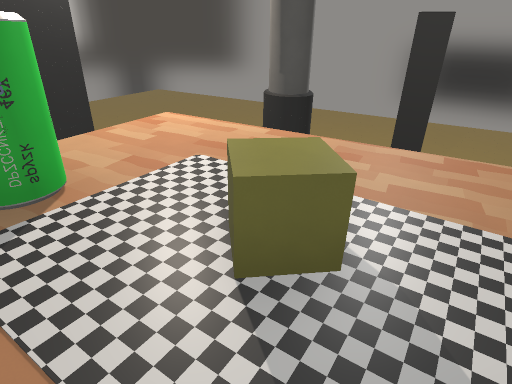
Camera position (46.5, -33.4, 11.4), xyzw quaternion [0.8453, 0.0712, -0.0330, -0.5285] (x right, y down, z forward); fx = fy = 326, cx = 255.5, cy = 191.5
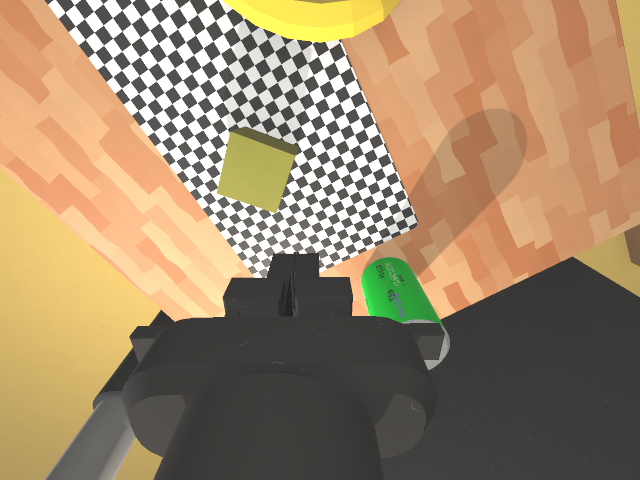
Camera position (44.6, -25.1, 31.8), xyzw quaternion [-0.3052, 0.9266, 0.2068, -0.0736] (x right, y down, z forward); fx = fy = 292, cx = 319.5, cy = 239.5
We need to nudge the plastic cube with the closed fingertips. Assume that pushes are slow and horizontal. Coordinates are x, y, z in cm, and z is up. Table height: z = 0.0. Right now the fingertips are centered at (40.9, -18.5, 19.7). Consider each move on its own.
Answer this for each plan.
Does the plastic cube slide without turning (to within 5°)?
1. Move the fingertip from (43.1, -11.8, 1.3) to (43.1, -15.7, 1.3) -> No
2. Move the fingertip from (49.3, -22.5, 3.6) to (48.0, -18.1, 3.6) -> No
